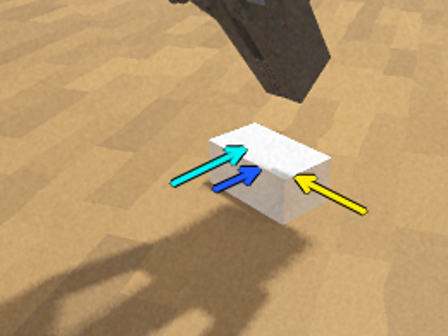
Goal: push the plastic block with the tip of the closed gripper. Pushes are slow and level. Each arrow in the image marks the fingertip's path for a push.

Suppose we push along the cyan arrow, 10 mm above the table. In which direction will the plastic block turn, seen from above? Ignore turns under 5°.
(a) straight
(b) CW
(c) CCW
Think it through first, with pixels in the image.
The push goes from [173, 183] to [242, 150].
In the image, it goes mostly right.
The center of mass is at [267, 170].
The push's line passes above the center of mass.
Pushing right, above the center of mass, turns it clockwise.
Answer: b
